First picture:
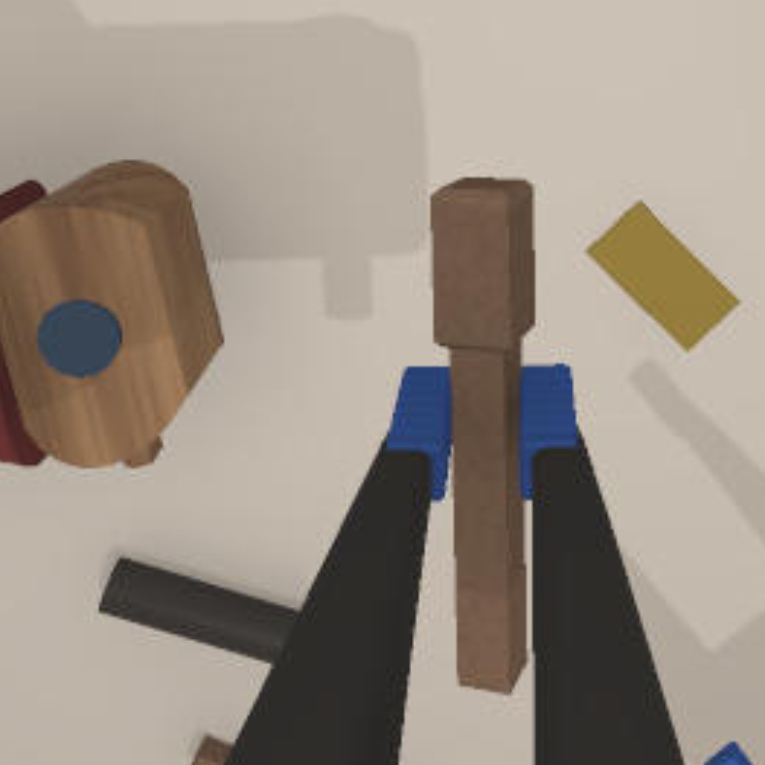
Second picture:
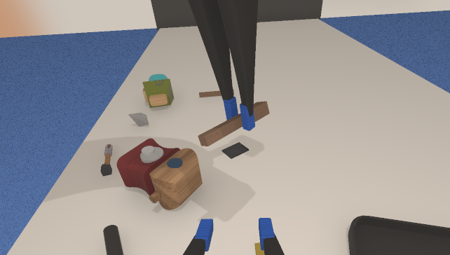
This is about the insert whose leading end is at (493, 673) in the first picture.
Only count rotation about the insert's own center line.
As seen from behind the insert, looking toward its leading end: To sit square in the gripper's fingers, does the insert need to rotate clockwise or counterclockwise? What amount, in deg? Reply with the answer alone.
18.0 degrees counterclockwise
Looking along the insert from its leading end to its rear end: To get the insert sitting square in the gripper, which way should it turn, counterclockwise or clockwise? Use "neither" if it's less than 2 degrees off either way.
Clockwise
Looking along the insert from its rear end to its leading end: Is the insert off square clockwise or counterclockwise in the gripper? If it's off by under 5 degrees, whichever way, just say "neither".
Clockwise
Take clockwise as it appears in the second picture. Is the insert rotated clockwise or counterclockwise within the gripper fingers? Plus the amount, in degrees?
18.0 degrees counterclockwise
